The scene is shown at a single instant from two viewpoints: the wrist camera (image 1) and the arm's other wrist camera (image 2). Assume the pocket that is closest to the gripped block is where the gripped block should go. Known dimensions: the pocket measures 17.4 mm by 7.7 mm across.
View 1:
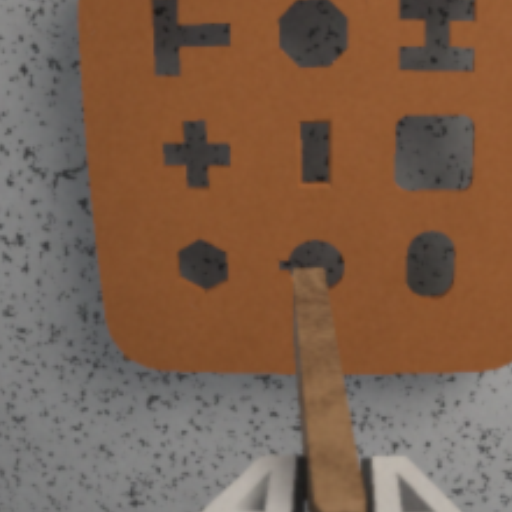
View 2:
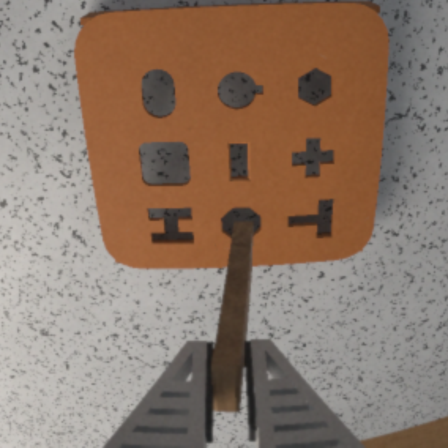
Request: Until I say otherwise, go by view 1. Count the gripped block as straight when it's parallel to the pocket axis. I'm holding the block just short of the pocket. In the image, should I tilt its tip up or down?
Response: Down
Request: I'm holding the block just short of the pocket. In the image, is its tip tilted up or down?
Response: Up
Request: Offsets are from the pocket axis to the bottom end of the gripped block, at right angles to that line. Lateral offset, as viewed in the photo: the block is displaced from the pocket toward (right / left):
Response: Right
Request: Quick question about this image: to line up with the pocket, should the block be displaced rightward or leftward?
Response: It should be displaced leftward.
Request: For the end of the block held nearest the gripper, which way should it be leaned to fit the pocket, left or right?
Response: left
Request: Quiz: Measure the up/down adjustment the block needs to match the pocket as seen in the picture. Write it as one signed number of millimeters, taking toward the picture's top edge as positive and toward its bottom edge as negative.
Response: +10.4 mm
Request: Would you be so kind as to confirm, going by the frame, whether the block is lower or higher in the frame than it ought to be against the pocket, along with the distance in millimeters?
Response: Lower, 10.4 mm
